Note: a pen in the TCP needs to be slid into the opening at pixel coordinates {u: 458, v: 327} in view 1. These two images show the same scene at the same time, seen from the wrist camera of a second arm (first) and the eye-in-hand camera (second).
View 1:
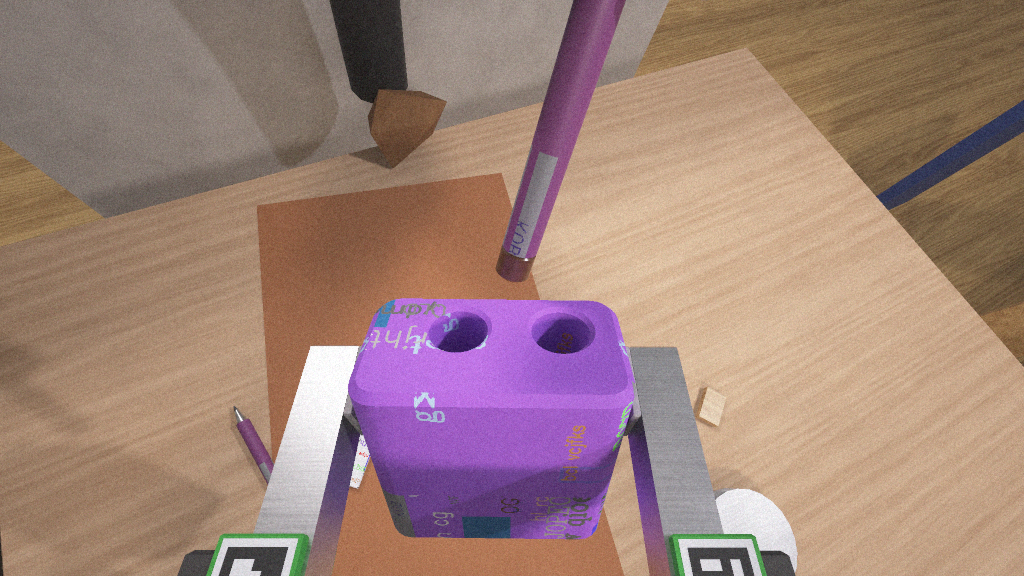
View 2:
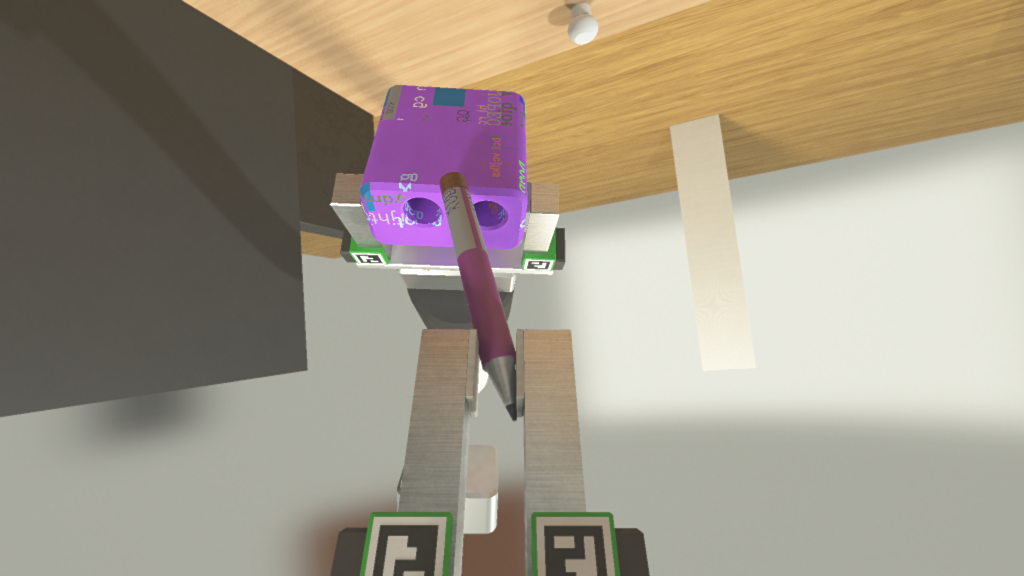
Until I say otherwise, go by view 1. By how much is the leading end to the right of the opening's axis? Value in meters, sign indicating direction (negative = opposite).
0.016
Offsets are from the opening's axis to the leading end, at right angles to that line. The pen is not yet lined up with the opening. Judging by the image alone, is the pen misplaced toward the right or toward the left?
Toward the right
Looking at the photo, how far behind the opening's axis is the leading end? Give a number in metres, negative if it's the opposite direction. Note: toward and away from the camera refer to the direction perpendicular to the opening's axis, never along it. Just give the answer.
0.020
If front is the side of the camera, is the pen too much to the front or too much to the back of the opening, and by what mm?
Too much to the back, 20 mm.
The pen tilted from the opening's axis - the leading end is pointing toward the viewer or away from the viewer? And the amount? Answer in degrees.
toward, 0.5°
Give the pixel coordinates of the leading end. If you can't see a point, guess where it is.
[511, 274]
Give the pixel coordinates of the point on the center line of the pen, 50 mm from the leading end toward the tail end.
[565, 105]
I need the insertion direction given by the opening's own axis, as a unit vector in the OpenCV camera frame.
[-0.01, 0.79, 0.62]
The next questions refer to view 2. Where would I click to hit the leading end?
[452, 181]
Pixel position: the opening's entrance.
[421, 213]
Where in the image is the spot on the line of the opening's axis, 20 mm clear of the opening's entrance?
[415, 249]
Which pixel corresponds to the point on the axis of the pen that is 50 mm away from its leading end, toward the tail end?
[479, 284]
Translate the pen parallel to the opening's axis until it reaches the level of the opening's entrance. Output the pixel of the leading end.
[452, 176]
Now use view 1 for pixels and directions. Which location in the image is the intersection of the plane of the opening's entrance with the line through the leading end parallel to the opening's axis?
[511, 280]
